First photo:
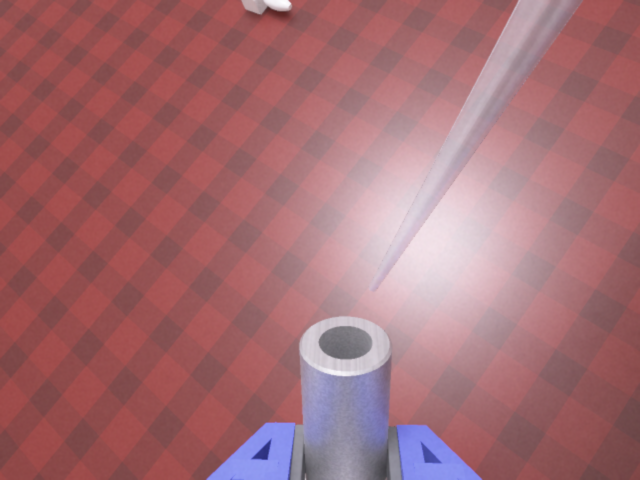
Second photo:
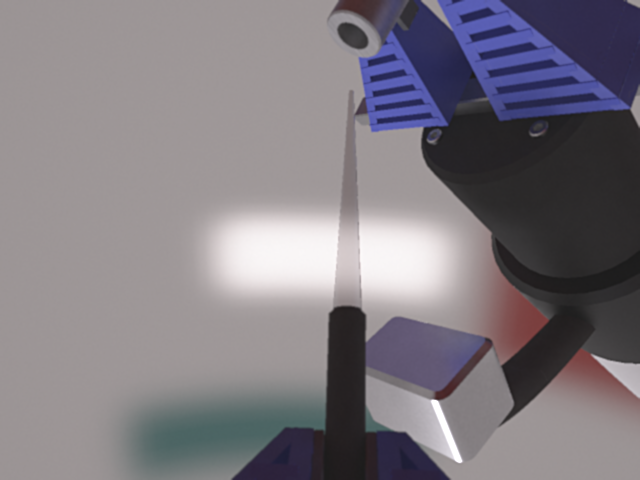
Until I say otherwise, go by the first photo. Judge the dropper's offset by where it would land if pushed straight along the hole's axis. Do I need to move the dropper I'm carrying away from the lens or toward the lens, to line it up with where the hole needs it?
I need to move it away from the lens.
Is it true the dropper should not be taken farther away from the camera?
No
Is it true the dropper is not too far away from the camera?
Yes
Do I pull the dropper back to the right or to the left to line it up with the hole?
left
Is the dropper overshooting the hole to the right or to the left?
right
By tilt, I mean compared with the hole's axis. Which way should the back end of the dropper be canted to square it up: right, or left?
It should be canted left.
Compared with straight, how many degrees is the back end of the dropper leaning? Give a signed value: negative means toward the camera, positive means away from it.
-15.4°
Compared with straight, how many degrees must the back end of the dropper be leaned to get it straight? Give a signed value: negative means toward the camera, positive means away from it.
+15.4°
